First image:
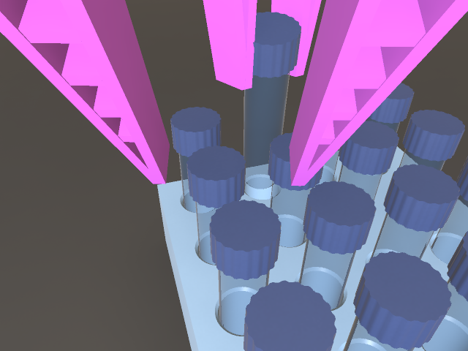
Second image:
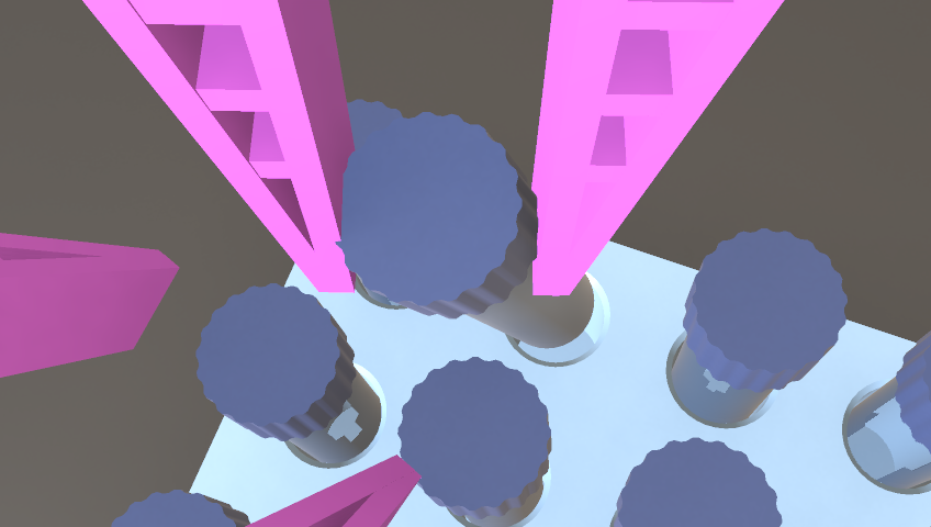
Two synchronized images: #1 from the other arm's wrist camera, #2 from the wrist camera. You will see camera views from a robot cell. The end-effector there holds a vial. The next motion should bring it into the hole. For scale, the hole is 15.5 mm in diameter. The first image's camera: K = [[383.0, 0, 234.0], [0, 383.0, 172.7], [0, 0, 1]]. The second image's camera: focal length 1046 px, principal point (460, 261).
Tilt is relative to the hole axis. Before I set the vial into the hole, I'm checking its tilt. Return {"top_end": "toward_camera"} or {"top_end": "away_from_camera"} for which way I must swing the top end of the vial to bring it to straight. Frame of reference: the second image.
{"top_end": "away_from_camera"}

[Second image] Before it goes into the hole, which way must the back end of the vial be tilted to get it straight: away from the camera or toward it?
The back end must be tilted 9° away from the camera.

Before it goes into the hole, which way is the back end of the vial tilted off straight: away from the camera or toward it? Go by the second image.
The back end is tilted 9° toward the camera.

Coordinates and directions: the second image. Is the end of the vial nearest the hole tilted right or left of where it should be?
right

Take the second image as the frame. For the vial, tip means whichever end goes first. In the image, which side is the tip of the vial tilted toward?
Right

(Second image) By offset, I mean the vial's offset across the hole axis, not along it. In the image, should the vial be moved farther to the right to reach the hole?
Yes

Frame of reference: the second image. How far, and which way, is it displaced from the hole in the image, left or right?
1.1 mm left
